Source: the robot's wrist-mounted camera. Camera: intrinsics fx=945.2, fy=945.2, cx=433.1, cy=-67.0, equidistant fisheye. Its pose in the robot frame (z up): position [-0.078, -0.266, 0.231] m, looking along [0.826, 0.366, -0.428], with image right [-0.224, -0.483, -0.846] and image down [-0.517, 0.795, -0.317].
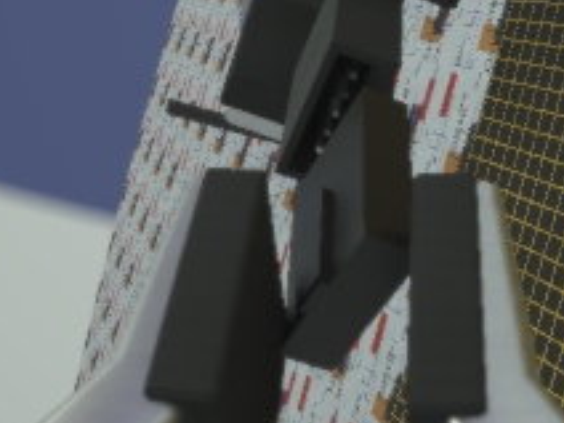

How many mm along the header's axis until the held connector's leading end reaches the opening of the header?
5 mm
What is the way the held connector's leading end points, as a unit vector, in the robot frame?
[0.98, 0.00, -0.19]
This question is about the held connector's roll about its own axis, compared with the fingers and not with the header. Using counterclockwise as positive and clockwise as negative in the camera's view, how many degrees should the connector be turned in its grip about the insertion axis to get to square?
+29°
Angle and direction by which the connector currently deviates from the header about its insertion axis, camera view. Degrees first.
6° clockwise
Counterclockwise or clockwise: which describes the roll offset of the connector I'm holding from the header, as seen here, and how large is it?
Clockwise, 6°.
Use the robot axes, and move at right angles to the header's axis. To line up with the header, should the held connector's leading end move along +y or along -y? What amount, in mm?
+y, 1 mm
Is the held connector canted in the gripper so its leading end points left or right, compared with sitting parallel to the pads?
left
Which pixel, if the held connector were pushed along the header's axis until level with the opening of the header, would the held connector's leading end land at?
(351, 124)
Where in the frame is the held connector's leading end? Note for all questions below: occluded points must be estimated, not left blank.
(349, 149)
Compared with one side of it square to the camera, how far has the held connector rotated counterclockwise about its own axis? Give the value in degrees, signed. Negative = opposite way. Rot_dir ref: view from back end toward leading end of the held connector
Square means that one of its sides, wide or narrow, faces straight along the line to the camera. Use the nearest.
-26
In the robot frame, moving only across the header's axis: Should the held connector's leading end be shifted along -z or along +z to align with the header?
+z
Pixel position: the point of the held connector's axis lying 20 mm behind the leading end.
(347, 277)
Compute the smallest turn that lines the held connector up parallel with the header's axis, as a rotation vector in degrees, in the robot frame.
[0, 3, 0]
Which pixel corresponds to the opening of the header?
(334, 121)
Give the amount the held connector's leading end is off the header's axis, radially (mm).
2 mm
